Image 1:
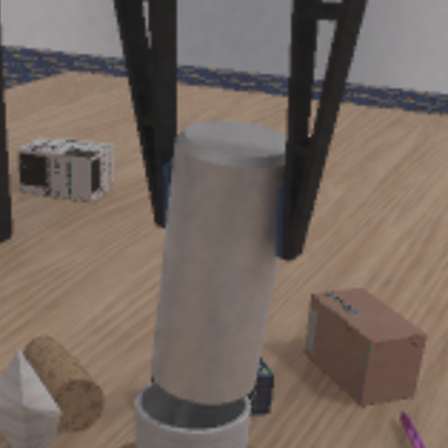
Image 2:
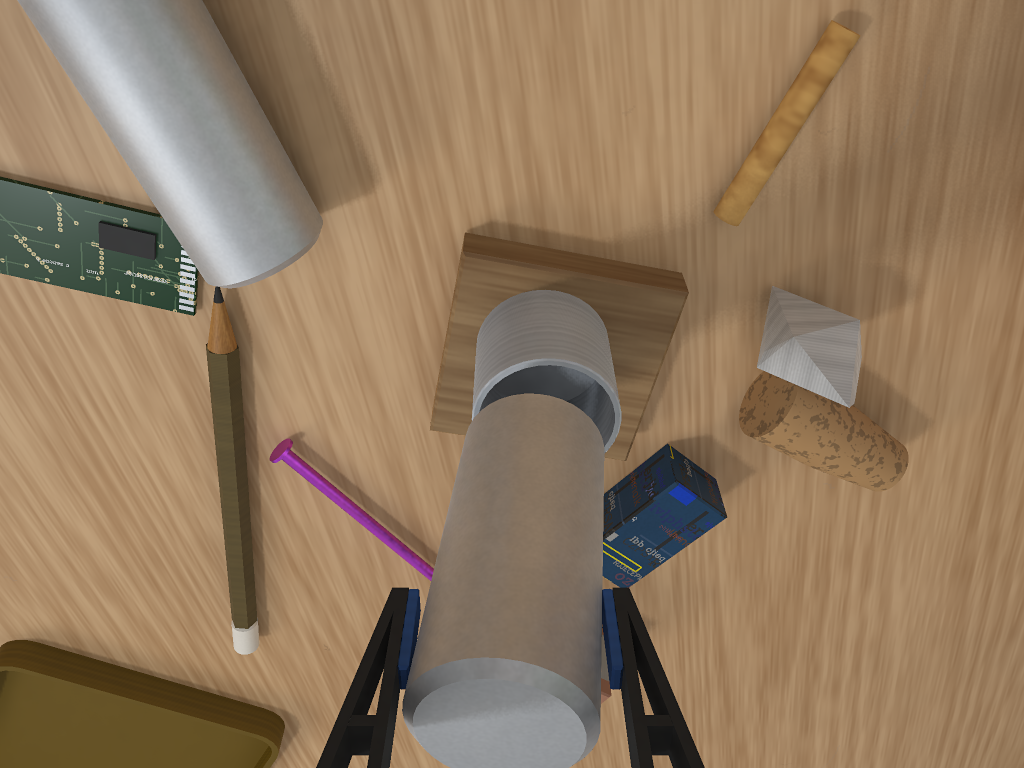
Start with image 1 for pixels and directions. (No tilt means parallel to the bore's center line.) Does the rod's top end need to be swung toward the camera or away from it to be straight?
The top end needs to be swung away from the camera.

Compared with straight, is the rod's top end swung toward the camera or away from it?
The top end is swung toward the camera.

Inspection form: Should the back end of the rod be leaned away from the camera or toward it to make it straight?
The back end should be leaned 4° away from the camera.

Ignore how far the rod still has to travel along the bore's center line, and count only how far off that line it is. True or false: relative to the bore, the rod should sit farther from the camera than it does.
True

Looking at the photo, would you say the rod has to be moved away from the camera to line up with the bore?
Yes

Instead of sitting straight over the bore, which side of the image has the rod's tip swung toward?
Left

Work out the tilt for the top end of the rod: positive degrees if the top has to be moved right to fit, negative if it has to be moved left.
-4°

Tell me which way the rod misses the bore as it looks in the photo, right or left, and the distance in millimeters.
Right, 2.3 millimeters

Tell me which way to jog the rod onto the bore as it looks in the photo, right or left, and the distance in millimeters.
Left, 2.3 millimeters

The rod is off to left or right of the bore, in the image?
Right
